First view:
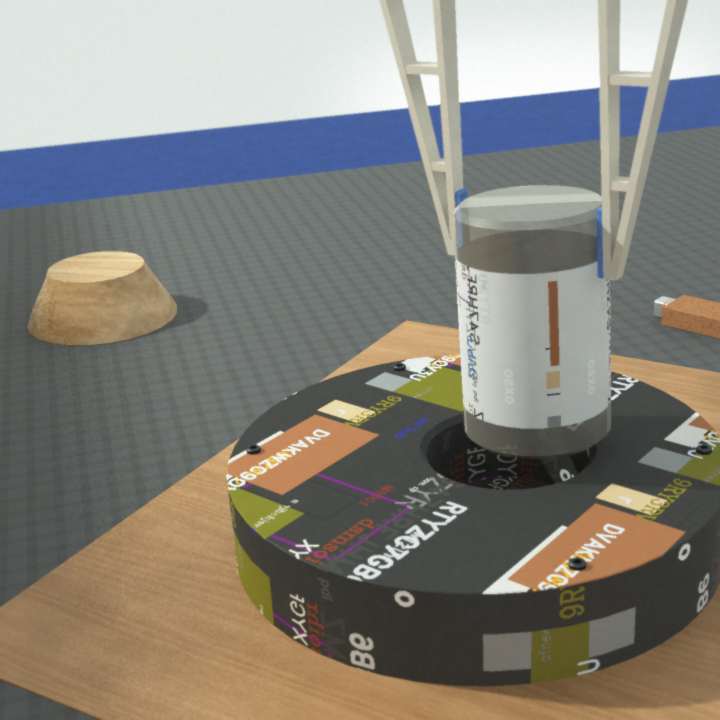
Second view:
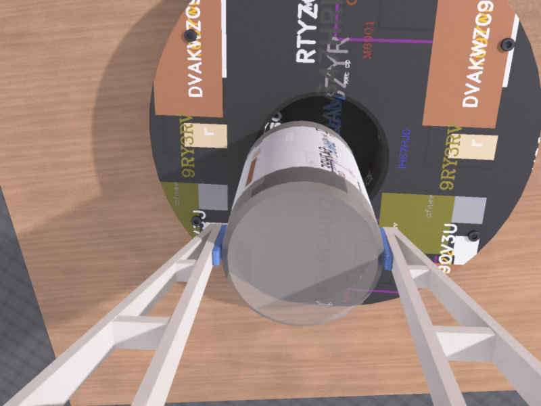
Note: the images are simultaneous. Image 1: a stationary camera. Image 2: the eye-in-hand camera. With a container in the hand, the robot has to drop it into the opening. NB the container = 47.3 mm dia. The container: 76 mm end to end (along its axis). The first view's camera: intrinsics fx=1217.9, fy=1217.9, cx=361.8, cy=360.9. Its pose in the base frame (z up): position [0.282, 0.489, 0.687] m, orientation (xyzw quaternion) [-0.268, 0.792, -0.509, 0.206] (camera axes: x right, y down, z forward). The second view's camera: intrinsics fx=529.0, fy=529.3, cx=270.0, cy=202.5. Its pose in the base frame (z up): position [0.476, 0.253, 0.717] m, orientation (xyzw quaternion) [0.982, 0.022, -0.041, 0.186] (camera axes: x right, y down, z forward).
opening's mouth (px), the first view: (507, 446)
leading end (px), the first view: (537, 429)
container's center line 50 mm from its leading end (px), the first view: (532, 284)
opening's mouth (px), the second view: (320, 160)
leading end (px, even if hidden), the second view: (300, 175)
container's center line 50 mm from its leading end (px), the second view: (301, 223)
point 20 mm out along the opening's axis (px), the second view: (320, 174)
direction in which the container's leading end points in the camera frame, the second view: [0.04, -0.37, 0.93]
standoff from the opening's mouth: 6.2 mm
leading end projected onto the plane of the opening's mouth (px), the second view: (300, 170)
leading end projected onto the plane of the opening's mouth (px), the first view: (537, 446)
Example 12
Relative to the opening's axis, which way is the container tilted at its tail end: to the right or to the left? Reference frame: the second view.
right
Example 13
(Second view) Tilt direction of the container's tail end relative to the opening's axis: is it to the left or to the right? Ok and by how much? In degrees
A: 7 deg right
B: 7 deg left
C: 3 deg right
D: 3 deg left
C
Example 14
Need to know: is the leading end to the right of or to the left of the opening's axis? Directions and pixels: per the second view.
left
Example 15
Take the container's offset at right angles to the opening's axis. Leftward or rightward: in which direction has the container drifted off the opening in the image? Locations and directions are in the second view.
Leftward
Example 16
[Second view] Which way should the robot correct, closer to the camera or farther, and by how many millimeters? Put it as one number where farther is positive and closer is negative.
-5.2 mm
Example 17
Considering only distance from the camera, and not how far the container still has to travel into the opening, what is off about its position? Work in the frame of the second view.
It is too far from the camera
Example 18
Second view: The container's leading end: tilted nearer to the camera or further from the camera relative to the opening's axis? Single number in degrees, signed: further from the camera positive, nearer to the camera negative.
-1
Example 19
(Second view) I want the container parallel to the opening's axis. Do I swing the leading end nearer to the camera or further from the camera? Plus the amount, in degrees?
further, 1 deg
